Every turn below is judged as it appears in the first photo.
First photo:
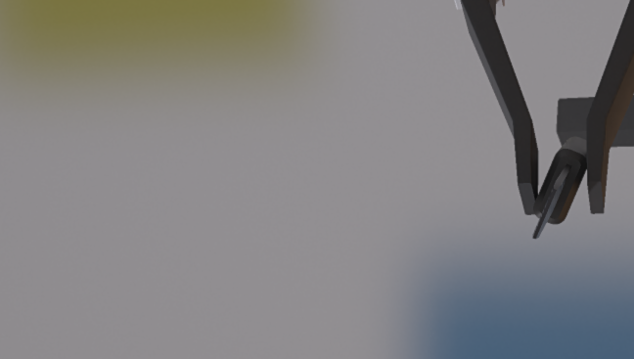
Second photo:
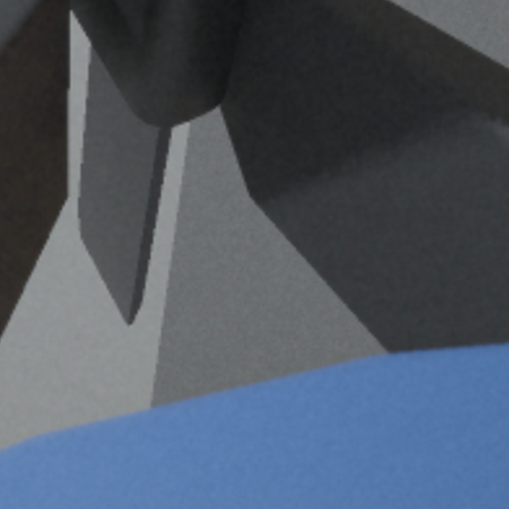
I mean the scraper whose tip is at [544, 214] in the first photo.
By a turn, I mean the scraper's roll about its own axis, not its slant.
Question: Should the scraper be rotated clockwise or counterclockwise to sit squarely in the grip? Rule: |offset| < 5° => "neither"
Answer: counterclockwise
